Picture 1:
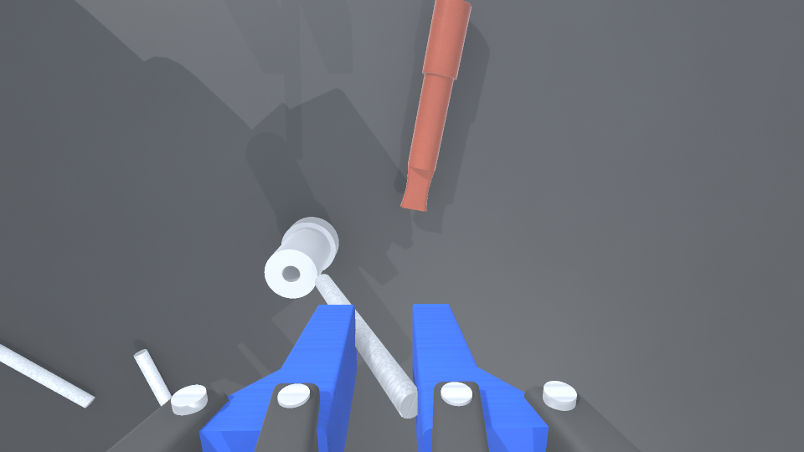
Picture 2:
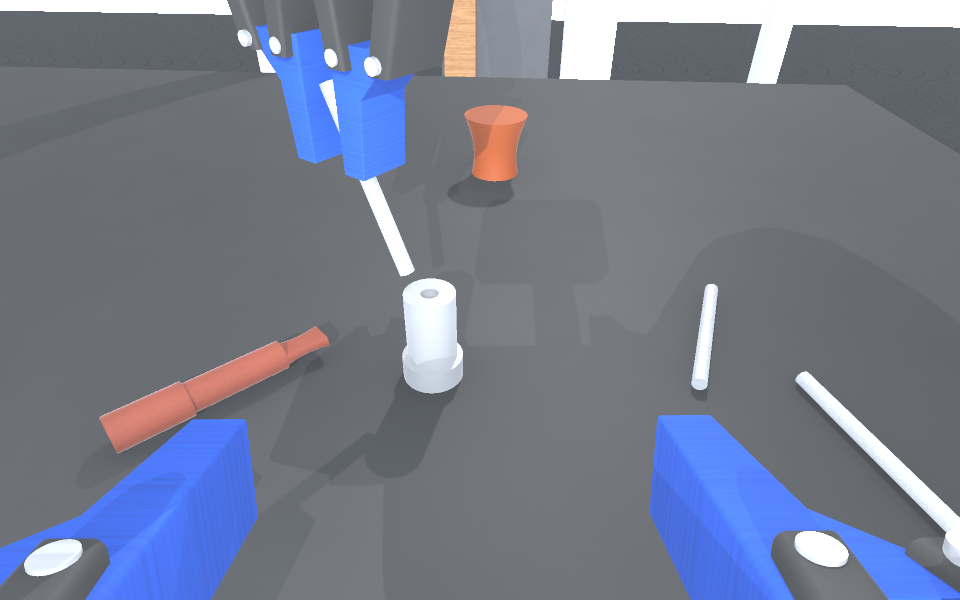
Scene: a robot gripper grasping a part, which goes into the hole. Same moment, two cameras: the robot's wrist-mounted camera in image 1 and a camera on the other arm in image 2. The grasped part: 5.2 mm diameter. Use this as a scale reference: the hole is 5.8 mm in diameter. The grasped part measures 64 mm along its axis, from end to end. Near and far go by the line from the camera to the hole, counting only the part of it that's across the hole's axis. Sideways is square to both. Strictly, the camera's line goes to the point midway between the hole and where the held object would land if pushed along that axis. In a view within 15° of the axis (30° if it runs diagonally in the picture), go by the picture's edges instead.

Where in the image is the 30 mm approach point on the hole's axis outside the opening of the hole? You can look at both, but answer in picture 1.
(260, 320)
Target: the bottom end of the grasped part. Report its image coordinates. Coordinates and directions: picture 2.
(407, 272)
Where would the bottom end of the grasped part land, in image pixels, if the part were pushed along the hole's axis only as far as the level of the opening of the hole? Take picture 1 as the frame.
(324, 278)
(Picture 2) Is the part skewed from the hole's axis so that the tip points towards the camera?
yes
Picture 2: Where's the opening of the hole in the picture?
(429, 293)
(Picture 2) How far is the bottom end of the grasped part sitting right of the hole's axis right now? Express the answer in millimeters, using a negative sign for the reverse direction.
-6.8
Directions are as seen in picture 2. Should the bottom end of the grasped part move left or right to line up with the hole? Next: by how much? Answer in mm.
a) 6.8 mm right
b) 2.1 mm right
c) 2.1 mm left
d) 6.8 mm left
a
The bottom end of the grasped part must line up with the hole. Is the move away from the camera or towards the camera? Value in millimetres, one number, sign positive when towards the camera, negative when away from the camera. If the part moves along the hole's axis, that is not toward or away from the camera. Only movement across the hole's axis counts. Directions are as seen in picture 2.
8.7
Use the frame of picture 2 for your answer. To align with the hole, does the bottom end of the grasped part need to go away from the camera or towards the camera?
towards
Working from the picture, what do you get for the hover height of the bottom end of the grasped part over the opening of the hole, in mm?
2.8
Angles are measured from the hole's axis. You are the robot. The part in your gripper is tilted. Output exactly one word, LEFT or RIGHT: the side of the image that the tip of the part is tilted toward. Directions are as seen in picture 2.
RIGHT
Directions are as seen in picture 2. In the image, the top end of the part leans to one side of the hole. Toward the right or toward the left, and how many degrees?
Toward the left, 18°
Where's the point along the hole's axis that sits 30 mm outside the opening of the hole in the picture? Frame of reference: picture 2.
(424, 209)
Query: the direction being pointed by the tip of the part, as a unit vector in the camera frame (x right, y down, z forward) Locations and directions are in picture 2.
[0.34, 0.88, 0.33]
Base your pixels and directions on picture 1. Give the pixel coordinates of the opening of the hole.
(291, 274)
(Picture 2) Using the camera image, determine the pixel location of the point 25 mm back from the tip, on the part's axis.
(378, 202)
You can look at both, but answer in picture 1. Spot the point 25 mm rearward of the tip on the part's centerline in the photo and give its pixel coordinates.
(346, 314)
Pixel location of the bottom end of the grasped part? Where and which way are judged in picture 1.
(323, 281)
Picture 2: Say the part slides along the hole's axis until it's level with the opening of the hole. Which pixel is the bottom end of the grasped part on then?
(408, 279)
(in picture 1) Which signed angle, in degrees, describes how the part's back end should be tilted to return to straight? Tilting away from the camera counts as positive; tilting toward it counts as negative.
+14°
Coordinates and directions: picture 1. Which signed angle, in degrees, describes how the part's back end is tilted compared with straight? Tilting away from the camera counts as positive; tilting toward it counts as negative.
-14°
